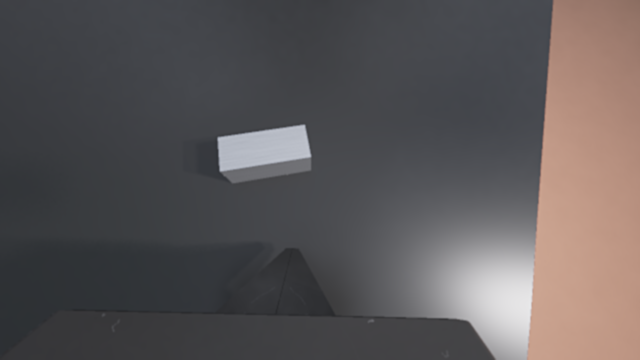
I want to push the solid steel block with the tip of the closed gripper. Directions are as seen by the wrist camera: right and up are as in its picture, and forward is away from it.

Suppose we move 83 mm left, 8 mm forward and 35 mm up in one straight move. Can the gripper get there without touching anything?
Yes.

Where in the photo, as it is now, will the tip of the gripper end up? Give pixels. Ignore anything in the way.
(150, 185)

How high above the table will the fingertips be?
16 mm

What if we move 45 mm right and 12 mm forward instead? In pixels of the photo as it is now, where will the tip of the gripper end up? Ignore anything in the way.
(370, 244)

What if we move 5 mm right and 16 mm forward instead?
(304, 242)
